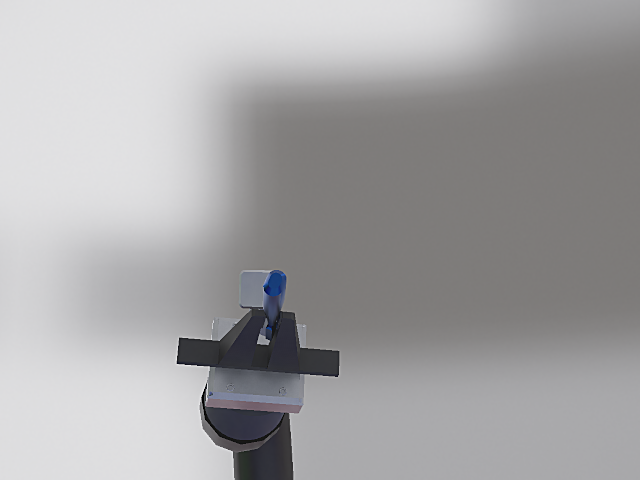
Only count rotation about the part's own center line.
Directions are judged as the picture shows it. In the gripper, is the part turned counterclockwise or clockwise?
clockwise

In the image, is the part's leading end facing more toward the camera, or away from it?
toward

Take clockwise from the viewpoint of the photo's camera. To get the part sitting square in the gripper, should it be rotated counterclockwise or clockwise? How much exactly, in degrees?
counterclockwise, 19.7 deg
